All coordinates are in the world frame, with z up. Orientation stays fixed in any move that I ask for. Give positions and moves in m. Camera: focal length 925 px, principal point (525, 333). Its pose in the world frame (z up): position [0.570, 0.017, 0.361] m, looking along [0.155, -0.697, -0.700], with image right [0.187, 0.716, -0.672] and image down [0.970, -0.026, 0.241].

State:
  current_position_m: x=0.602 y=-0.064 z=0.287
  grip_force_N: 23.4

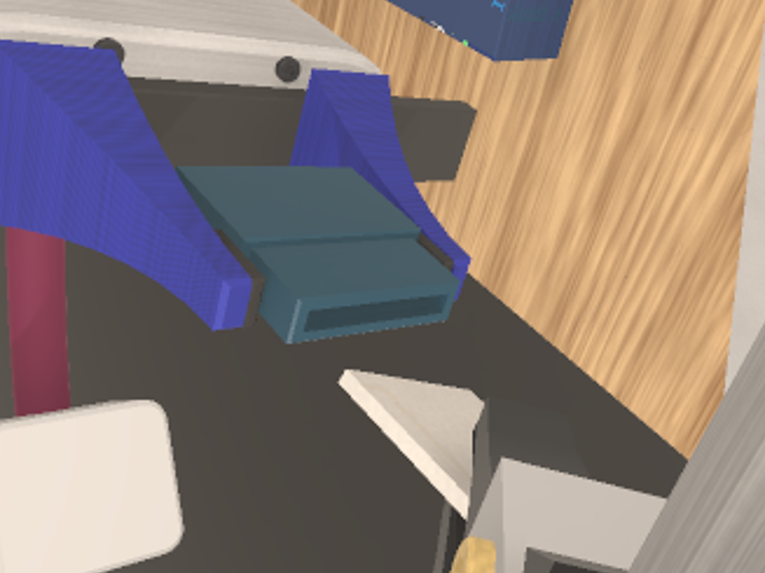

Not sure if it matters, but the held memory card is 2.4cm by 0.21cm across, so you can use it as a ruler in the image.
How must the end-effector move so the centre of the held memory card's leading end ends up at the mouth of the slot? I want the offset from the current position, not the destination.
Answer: x=-0.009 y=-0.014 z=-0.008
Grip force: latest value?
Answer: 23.4 N
